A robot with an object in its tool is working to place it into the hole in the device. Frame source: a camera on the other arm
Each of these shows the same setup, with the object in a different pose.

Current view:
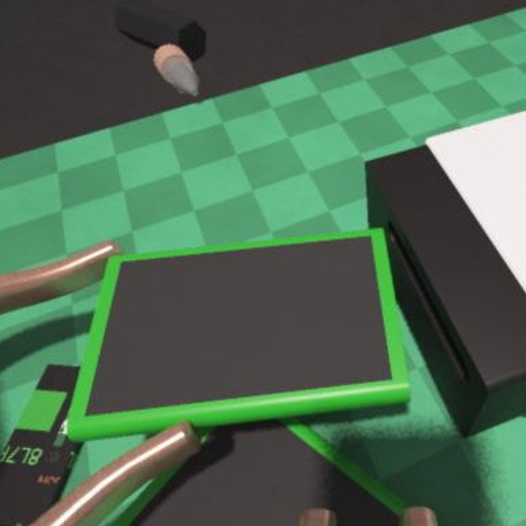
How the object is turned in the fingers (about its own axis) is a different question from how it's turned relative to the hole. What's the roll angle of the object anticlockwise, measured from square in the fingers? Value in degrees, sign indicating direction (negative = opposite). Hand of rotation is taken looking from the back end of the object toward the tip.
-0.1
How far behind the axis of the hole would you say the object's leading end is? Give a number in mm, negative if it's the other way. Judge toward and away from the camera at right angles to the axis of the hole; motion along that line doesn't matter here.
-0.2
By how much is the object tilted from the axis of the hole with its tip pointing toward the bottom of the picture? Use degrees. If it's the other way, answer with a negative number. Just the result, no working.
12.4
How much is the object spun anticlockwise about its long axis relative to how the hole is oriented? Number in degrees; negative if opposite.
0.0
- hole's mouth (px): [423, 294]
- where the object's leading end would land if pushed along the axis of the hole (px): [424, 296]
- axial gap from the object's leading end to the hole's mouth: 11.4 mm

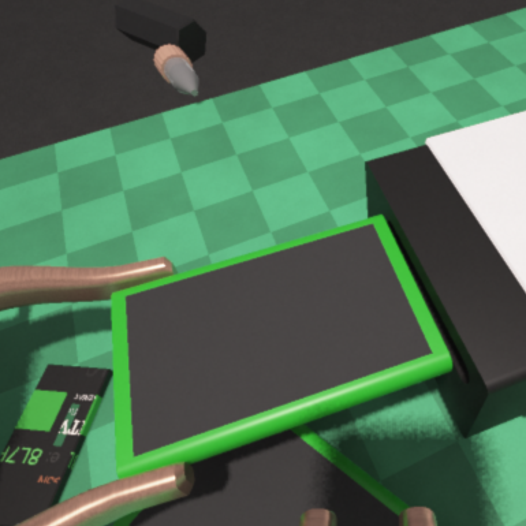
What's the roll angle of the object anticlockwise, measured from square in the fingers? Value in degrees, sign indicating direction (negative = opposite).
-0.1
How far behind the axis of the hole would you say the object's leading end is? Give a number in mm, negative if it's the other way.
2.2
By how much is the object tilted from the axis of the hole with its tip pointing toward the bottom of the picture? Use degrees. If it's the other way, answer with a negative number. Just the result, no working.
0.8
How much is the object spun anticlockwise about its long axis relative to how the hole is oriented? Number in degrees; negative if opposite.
0.0
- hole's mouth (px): [423, 294]
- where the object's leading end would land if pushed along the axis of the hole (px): [418, 283]
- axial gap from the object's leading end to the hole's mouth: 2.1 mm

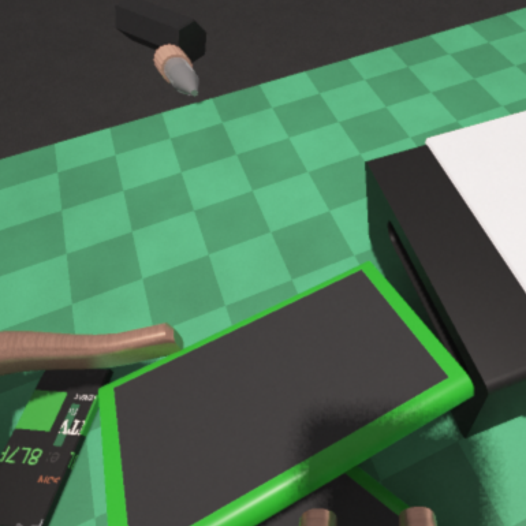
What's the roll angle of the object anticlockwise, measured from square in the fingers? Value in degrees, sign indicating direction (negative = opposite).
14.2
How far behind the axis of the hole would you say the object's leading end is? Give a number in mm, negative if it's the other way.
-3.4
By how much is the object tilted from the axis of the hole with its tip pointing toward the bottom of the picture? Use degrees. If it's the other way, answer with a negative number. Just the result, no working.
-7.9
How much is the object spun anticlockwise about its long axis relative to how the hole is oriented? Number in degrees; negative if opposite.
14.4
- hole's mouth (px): [423, 294]
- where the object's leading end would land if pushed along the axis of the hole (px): [432, 313]
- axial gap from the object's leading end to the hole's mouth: 7.2 mm

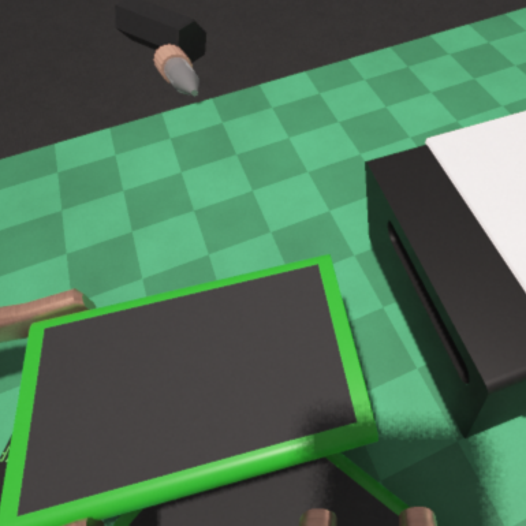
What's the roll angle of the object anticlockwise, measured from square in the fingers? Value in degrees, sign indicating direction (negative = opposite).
-0.6
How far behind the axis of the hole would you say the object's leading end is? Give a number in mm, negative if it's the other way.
-6.2
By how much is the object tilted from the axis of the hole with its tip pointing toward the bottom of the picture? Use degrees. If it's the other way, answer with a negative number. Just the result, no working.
4.8
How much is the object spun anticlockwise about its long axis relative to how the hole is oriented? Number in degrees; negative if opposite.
-0.6
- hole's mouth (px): [423, 294]
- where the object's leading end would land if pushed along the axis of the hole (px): [433, 309]
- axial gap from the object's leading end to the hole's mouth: 30.1 mm

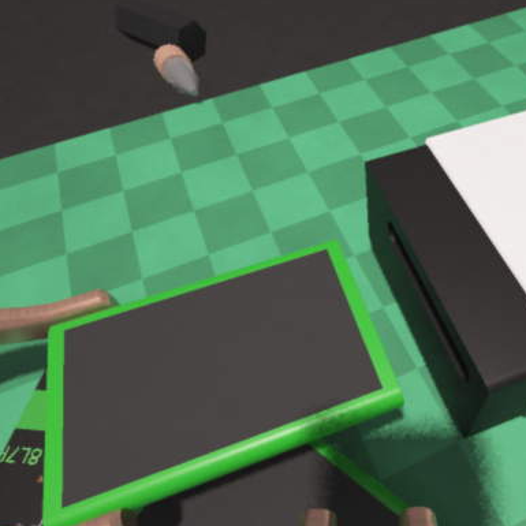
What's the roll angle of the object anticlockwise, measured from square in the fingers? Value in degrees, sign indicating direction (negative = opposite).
0.0
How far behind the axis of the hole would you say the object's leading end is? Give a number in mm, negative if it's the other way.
0.0
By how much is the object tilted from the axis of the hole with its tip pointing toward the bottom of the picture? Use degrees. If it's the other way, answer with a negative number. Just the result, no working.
0.0
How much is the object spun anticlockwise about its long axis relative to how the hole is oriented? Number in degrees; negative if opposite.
0.0
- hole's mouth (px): [423, 294]
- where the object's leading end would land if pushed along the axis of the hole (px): [423, 294]
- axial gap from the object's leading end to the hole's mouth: 21.9 mm

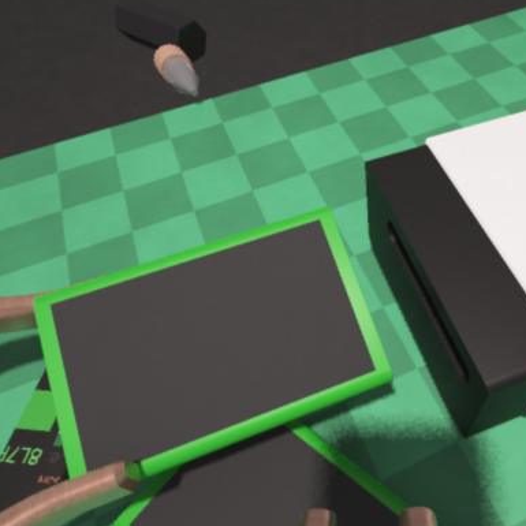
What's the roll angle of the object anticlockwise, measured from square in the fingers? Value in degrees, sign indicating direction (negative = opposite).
-20.4
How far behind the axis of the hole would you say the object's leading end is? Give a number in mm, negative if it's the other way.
5.3
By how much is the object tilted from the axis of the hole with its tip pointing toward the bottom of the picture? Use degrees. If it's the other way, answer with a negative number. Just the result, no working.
-1.1
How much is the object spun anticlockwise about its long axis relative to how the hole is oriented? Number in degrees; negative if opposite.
-20.4
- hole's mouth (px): [423, 294]
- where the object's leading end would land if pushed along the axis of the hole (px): [411, 272]
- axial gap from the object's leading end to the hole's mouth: 21.0 mm

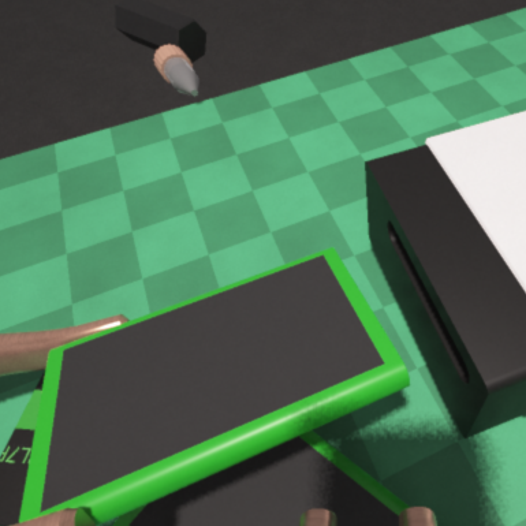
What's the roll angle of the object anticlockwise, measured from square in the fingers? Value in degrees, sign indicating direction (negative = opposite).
-6.4
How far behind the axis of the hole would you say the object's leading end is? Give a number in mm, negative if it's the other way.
-4.3
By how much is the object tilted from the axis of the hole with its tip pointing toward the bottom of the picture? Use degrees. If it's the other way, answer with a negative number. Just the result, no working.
-3.1
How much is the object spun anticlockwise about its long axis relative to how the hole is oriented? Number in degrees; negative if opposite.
15.6
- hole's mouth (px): [423, 294]
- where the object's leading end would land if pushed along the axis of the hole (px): [424, 287]
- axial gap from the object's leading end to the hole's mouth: 21.9 mm

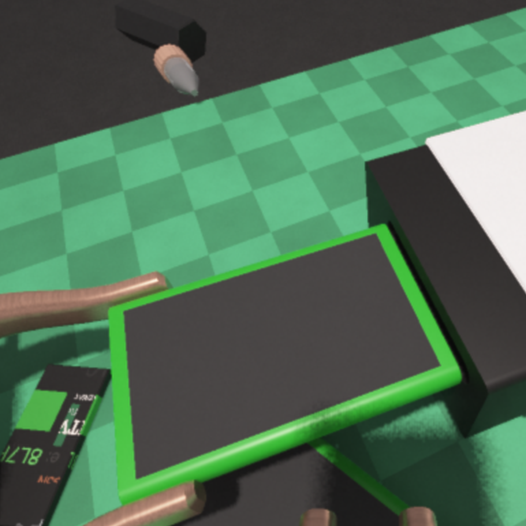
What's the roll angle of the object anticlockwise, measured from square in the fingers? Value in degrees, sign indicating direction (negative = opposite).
0.0
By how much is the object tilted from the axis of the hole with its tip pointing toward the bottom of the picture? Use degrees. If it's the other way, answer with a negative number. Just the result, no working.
0.0
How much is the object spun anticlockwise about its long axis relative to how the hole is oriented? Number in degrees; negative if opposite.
0.0
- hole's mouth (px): [423, 294]
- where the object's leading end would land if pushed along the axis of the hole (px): [423, 294]
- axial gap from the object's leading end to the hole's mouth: 2.1 mm
